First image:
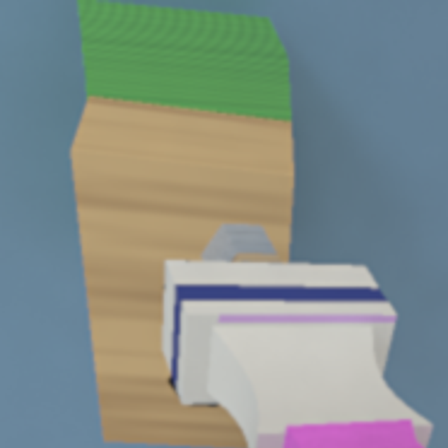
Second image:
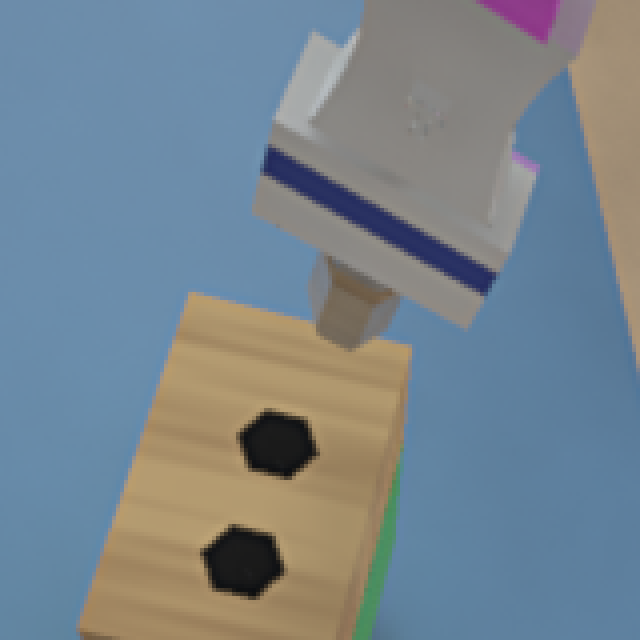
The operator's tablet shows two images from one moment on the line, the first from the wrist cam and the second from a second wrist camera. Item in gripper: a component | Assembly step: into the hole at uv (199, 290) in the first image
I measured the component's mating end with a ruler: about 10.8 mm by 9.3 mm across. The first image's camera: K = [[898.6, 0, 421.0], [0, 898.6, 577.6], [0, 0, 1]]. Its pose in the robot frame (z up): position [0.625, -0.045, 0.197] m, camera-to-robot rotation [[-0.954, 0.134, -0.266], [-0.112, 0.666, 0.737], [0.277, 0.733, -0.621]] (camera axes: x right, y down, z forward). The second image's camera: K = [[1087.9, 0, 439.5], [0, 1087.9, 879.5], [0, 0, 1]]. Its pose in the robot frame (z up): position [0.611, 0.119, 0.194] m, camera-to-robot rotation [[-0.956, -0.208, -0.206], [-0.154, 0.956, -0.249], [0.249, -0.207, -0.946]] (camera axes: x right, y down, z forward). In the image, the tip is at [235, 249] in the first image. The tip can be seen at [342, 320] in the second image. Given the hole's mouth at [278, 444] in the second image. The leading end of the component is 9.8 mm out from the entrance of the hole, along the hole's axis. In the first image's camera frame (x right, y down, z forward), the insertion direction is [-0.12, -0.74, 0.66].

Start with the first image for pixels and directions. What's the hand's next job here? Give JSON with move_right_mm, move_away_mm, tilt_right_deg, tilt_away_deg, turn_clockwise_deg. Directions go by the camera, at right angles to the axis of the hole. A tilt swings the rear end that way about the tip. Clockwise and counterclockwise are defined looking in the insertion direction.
{"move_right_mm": -4.9, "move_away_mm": 12.9, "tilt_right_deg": -15, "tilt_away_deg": 1, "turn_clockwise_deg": -4}
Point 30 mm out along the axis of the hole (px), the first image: [188, 406]
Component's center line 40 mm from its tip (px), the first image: [322, 423]
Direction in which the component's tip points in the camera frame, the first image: [-0.37, -0.72, 0.59]
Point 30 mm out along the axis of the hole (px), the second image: [262, 260]
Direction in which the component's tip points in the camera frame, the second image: [-0.34, 0.19, 0.92]
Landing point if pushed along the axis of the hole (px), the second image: [342, 374]
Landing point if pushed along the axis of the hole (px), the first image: [237, 216]
